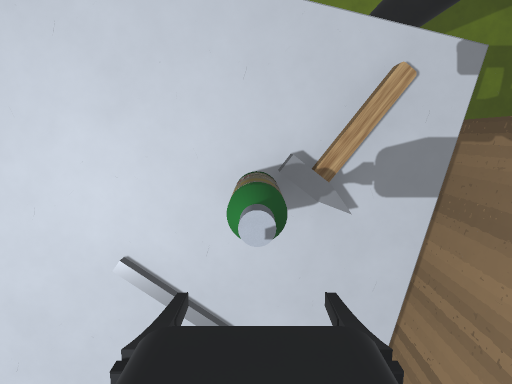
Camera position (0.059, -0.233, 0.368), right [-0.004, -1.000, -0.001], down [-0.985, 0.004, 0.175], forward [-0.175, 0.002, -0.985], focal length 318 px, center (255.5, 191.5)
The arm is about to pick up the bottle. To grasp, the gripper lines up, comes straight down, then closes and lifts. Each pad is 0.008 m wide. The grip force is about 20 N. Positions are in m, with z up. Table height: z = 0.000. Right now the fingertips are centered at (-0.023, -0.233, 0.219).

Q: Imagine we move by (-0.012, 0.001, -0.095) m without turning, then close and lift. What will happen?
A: The fingers miss it, and close on air.

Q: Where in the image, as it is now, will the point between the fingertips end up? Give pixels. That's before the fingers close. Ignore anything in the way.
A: (255, 252)

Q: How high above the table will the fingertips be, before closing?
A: 0.124 m
